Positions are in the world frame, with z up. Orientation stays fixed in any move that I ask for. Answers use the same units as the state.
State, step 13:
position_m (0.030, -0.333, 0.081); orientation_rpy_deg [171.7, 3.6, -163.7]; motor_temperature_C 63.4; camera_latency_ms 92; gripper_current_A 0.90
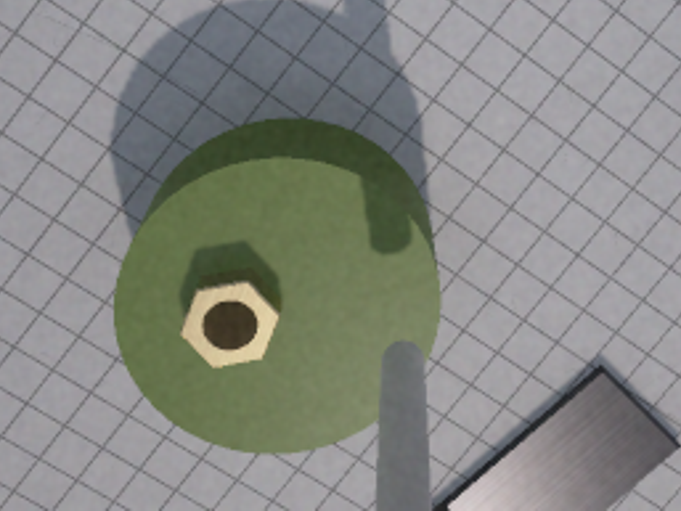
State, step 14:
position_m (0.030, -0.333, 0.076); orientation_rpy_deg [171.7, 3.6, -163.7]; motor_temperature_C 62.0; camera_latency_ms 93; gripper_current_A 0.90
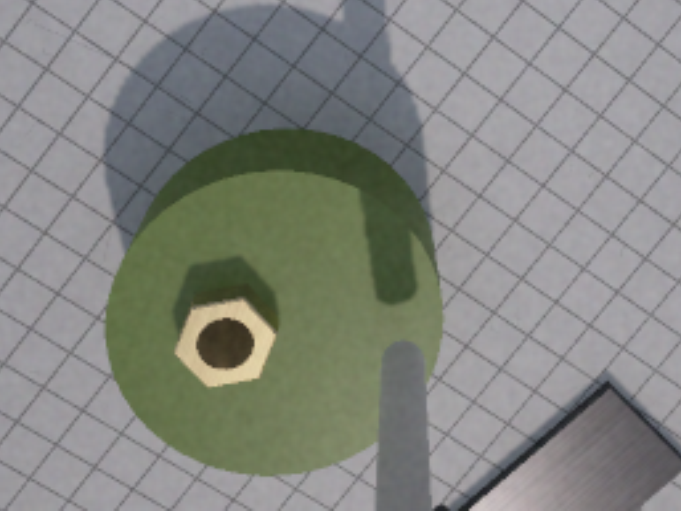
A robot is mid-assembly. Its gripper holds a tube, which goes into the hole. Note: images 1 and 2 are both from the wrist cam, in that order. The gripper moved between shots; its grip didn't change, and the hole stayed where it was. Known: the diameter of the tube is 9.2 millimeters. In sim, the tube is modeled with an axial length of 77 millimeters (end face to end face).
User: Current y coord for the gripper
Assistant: -0.333 m
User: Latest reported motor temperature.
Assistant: 62.0 C
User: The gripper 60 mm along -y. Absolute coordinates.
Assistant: (0.030, -0.393, 0.076)
